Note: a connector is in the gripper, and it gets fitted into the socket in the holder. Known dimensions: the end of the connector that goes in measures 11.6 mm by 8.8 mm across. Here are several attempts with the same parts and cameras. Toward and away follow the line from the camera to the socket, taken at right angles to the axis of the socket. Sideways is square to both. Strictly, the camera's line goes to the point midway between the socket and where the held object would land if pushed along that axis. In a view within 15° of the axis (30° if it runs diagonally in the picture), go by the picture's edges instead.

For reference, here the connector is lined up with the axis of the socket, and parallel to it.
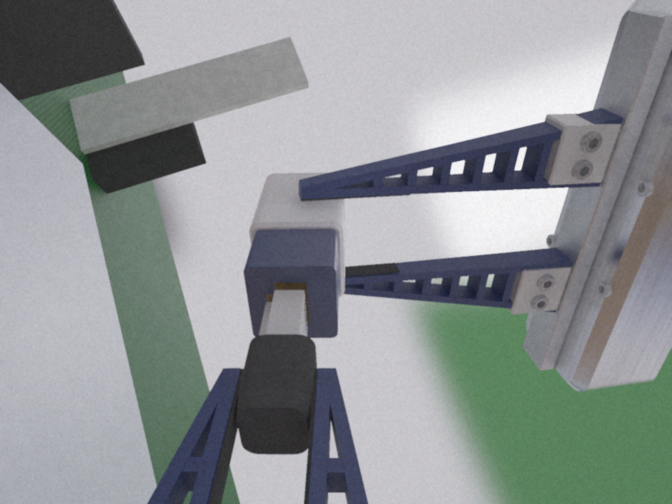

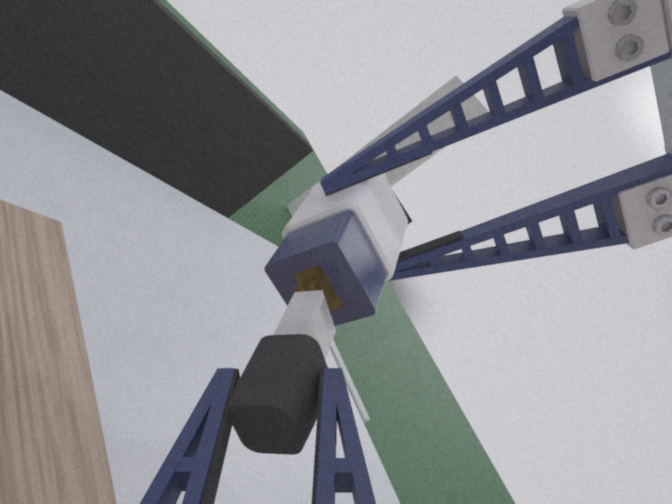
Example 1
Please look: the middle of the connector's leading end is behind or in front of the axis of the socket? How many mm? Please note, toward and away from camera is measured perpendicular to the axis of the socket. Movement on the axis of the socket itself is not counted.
1.1 mm behind
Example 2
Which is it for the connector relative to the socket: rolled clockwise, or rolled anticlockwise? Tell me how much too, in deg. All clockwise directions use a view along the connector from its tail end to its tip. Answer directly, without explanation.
14.1° clockwise

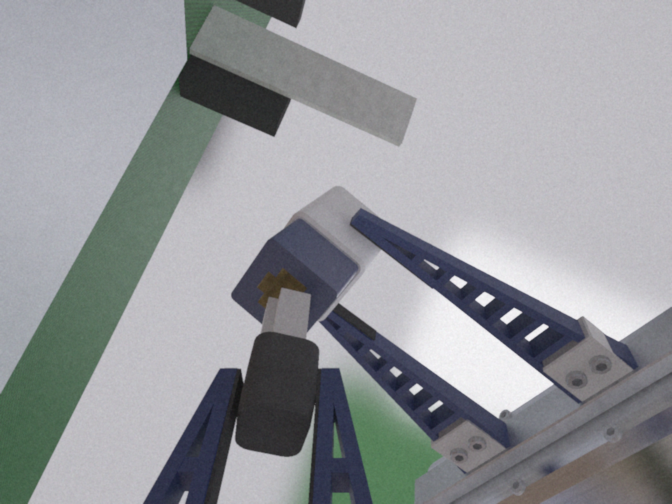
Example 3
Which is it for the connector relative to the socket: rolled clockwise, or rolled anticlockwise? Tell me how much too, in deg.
17.7° anticlockwise

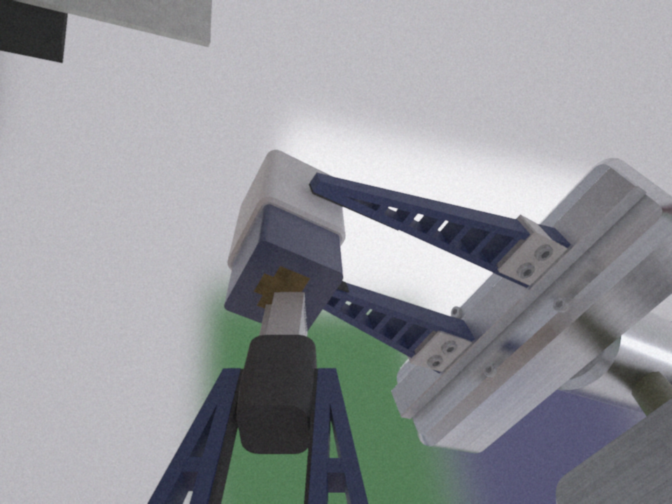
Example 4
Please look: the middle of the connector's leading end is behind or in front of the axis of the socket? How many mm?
5.3 mm behind
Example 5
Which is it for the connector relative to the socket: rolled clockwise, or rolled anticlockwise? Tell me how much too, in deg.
30.6° anticlockwise

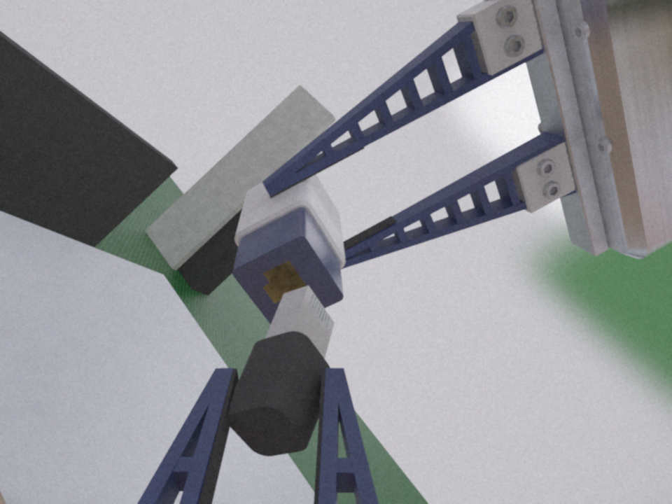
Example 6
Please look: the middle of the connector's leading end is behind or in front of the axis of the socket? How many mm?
1.6 mm in front
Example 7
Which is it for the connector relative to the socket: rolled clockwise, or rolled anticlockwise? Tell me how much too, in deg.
1.0° anticlockwise

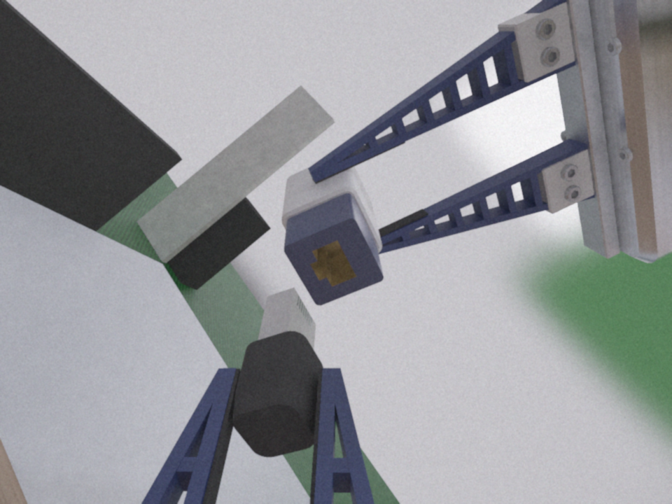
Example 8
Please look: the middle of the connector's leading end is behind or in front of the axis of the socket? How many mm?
0.6 mm in front
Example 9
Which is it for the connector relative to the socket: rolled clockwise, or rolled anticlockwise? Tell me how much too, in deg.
1.7° clockwise
